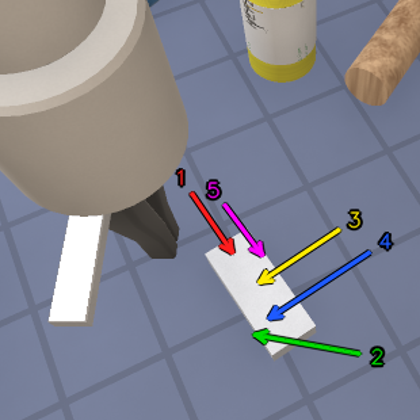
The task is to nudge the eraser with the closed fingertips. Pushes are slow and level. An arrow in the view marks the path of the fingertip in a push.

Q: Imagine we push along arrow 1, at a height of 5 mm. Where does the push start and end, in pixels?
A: From (192, 193) to (231, 252)

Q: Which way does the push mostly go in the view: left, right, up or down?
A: down

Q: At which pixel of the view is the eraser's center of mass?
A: (260, 293)

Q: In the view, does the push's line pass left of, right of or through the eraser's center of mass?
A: Through it

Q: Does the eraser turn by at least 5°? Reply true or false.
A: false
